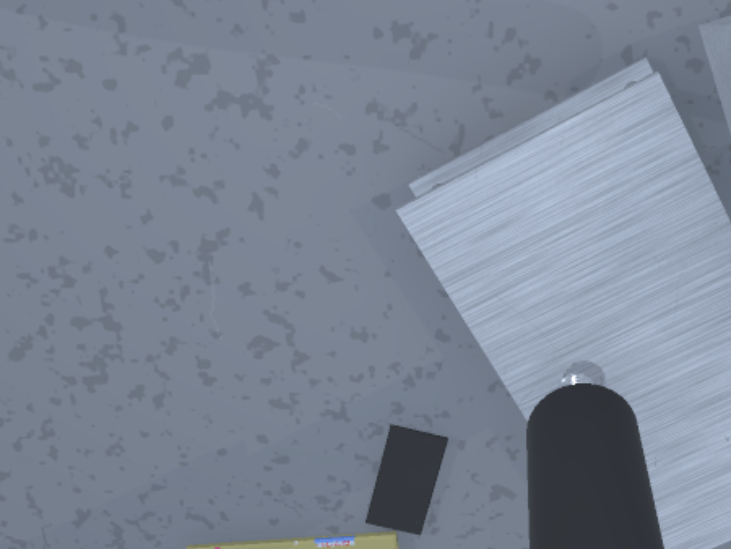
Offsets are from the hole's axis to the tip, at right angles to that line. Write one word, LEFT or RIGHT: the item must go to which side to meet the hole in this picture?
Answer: RIGHT
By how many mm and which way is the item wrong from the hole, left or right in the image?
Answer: 2 mm left
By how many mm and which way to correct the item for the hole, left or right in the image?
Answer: 2 mm right
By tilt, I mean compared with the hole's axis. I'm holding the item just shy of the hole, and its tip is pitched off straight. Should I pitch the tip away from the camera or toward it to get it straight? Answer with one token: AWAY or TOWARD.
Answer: TOWARD
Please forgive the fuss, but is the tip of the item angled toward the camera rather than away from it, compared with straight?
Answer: No
